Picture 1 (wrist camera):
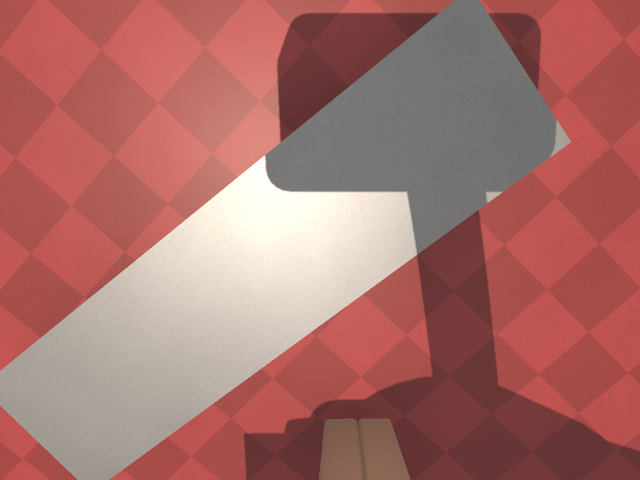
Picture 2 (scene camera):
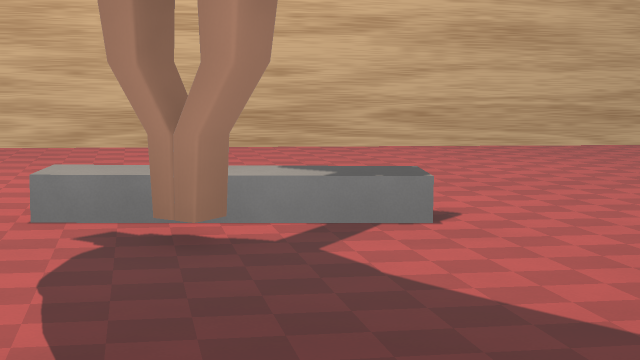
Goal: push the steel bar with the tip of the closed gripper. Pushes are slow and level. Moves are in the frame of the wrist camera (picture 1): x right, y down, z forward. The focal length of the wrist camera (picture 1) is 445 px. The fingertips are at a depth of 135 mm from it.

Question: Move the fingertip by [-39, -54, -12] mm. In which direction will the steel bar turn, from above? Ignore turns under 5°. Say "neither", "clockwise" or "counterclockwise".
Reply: clockwise

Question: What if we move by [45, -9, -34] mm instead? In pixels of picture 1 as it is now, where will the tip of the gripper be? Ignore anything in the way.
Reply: [567, 473]

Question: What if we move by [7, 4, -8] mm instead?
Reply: [383, 471]

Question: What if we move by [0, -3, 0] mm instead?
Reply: [357, 434]
